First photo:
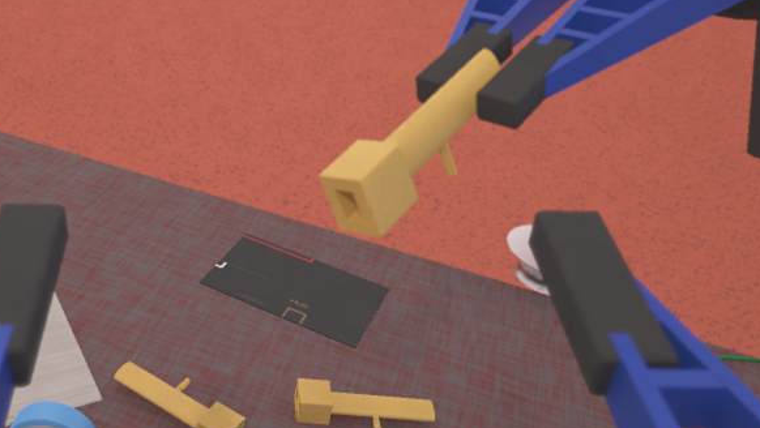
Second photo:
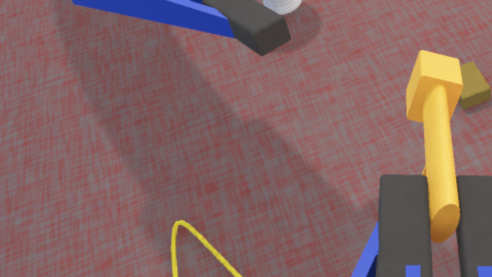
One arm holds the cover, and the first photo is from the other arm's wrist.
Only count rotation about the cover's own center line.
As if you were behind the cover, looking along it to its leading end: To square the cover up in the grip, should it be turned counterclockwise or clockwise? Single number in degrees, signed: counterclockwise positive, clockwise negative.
+15
